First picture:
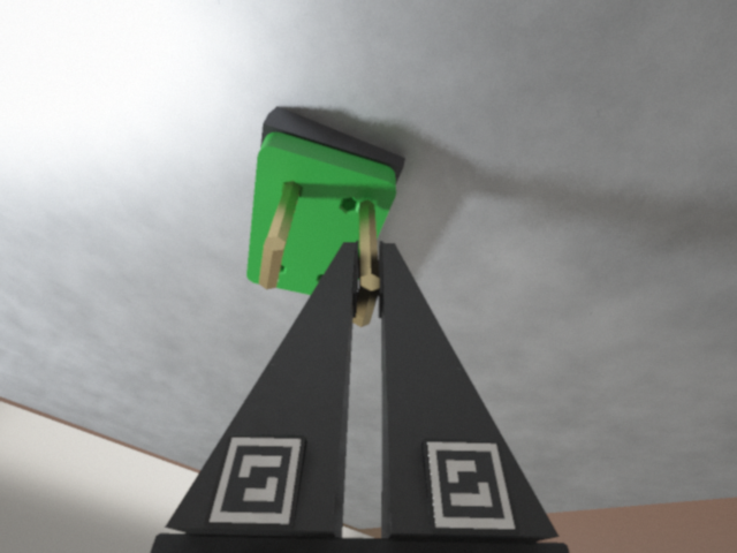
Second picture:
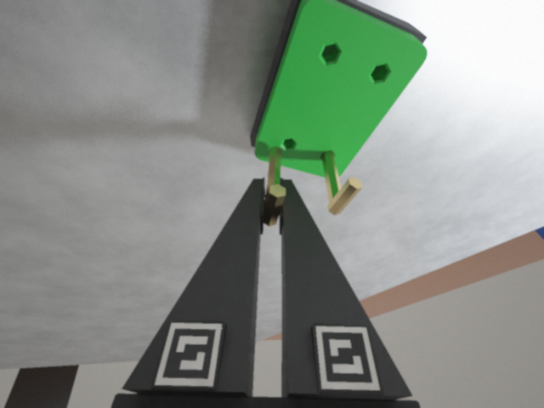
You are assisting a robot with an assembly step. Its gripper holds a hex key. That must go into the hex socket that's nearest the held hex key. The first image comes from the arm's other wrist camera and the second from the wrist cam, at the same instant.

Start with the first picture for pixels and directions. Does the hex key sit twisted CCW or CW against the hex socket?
It sits twisted 8° CCW.

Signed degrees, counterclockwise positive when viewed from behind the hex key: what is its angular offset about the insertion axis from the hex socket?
+8

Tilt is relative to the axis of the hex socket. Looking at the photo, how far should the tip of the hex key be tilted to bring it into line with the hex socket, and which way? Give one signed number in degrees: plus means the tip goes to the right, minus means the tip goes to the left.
2°

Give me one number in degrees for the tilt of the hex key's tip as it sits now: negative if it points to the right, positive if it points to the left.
+2°

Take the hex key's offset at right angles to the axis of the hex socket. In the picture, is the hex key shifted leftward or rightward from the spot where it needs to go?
It's shifted rightward.

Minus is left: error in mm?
9 mm

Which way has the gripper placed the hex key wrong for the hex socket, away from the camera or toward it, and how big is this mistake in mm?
Toward the camera, 3 mm.

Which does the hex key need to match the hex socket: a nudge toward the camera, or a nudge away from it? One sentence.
It needs a nudge away from the camera.

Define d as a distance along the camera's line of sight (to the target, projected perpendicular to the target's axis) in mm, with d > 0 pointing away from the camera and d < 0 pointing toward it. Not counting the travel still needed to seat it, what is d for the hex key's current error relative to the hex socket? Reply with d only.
-3
